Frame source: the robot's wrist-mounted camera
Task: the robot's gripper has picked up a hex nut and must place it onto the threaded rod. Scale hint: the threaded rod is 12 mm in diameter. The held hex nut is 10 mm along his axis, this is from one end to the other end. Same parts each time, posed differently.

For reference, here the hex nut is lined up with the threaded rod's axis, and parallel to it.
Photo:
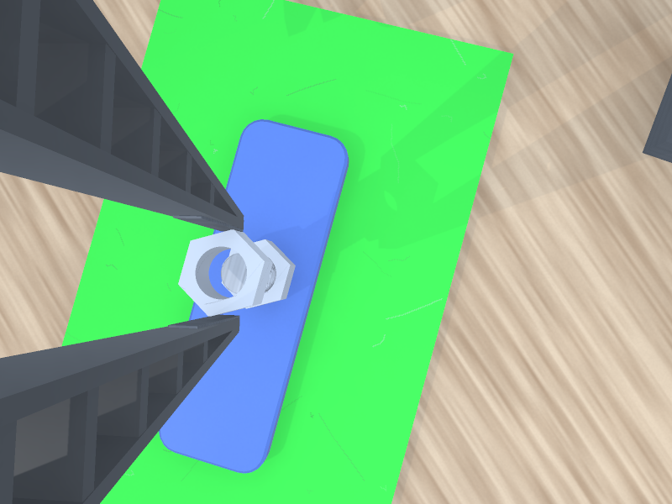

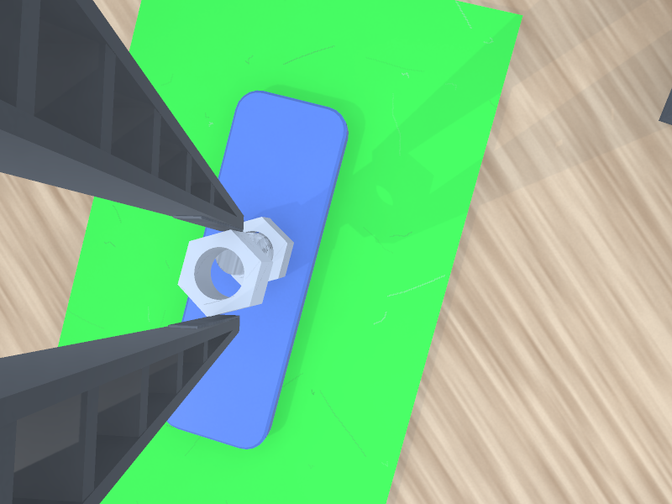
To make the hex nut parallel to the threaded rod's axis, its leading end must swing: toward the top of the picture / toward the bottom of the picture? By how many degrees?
3° up
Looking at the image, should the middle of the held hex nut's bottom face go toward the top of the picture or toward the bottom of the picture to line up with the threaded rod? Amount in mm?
5.0 mm up
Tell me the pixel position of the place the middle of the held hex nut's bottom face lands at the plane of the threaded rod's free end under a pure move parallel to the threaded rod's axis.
(239, 271)
